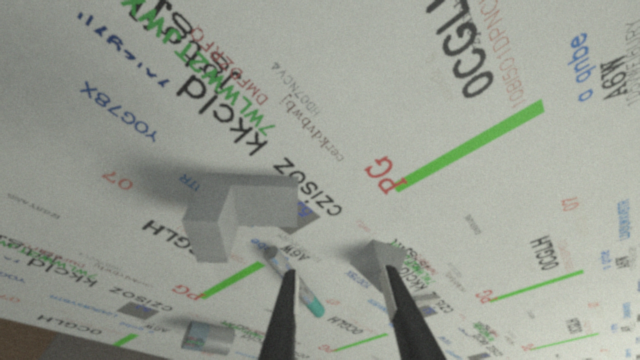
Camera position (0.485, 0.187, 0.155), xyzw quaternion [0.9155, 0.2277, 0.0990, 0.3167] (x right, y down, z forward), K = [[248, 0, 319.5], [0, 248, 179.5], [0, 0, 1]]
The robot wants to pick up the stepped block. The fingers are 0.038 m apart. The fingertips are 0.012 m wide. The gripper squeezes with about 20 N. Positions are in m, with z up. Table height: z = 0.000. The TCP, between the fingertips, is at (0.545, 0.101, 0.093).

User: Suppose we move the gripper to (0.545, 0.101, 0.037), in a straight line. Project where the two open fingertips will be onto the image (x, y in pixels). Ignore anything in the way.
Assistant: (300, 192) and (360, 190)

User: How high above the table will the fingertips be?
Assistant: 0.037 m

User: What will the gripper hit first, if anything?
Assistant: Nothing

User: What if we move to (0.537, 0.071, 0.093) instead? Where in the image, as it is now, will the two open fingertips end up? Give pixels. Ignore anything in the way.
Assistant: (259, 300) and (333, 296)

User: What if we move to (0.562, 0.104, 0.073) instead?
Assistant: (331, 243) and (401, 240)

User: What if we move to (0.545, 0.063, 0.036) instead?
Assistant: (278, 226) and (331, 224)

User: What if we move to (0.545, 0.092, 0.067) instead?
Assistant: (293, 238) and (361, 235)

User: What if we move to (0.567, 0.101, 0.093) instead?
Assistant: (340, 285) and (417, 282)

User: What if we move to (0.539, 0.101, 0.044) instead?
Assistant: (291, 197) and (354, 194)
